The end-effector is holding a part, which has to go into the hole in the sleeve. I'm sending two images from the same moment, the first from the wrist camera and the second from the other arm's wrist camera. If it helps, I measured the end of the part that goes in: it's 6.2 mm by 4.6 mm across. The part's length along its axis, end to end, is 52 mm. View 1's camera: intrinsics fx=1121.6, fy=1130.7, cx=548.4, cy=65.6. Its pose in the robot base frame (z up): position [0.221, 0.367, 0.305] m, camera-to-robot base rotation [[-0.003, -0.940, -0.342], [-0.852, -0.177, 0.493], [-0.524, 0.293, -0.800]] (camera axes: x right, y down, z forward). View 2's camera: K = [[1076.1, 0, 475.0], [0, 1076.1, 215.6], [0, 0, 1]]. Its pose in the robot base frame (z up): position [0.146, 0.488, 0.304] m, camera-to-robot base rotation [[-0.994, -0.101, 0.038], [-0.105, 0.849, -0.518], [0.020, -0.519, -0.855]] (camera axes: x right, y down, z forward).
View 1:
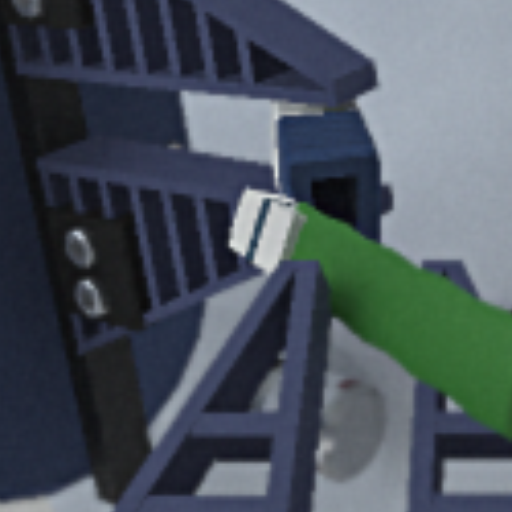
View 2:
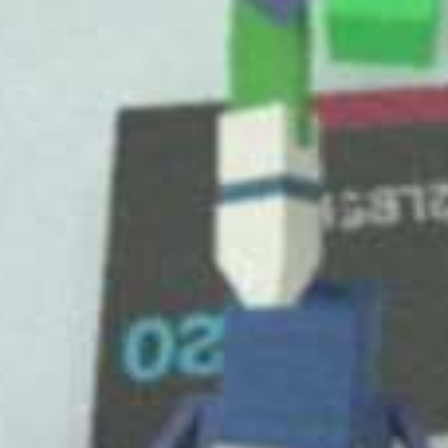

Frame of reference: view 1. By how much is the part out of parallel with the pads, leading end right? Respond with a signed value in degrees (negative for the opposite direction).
-37
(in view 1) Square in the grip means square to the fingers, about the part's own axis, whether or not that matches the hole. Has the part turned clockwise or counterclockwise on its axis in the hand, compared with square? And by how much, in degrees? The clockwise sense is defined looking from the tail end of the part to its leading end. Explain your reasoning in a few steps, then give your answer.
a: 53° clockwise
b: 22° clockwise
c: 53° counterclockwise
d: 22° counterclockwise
Across its leading end, its midline runs from [241, 225] to [249, 201]
Square in the fingers, that would run from [246, 225] to [244, 201]
So it's rolled about 22° clockwise
Answer: b
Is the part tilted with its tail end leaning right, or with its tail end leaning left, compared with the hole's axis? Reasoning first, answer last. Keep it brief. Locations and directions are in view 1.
Leading end at [245, 213]
30 mm back along its center line: [378, 295]
If it were straight, that would be at [269, 371]
The difference has a component of 123.7 px right
At about 12.04 px/mm, that's 123.7 / 12.04 = 10.3 mm
Its tail end leans asin(10.3 / 30) = 20° that way, so its leading end points left
Answer: Right
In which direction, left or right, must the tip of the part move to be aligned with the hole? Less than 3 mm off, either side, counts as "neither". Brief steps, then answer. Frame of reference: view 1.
Leading end at [245, 213], hole at [335, 205]
Gap along the axis ≈ 0.8 mm
Pushed straight in, it lands at [245, 210]
Its miss has a component of 89.6 px left
Scale that way ≈ 9.36 px/mm
Offset = 89.6 / 9.36 = 9.6 mm
Answer: Right
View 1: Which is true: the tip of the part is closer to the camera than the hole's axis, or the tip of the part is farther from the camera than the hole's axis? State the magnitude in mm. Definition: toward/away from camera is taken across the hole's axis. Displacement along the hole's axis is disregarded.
Closer, 2.1 mm
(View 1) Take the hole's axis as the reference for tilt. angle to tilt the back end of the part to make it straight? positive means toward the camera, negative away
-6°
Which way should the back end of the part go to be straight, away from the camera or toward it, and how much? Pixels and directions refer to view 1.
Away from the camera, 6 degrees.
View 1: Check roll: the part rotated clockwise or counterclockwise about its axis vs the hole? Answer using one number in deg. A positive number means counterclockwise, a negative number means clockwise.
-24
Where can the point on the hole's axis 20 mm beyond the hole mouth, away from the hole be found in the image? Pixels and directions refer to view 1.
[364, 296]
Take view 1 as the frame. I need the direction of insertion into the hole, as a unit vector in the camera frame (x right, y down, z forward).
[-0.31, -0.32, 0.89]
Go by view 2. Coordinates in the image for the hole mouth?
[307, 288]
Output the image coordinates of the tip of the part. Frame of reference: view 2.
[270, 305]
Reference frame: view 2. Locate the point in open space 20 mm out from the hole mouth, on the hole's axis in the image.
[324, 53]
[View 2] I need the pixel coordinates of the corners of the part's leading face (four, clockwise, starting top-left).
[247, 306], [275, 303], [292, 305], [264, 307]
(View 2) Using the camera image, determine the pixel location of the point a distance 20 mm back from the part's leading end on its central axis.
[269, 56]
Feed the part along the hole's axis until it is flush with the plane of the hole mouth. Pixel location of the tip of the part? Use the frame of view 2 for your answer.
[269, 315]
